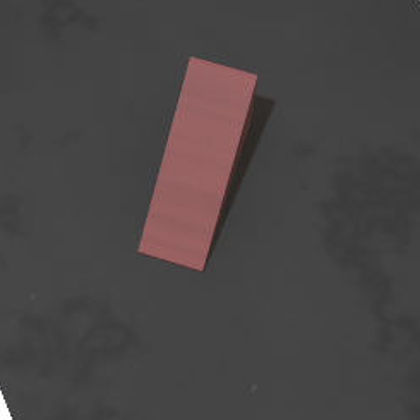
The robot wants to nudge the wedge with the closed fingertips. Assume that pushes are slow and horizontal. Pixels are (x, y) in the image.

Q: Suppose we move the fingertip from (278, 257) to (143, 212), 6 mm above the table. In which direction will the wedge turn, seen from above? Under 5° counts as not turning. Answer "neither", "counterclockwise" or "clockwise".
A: clockwise
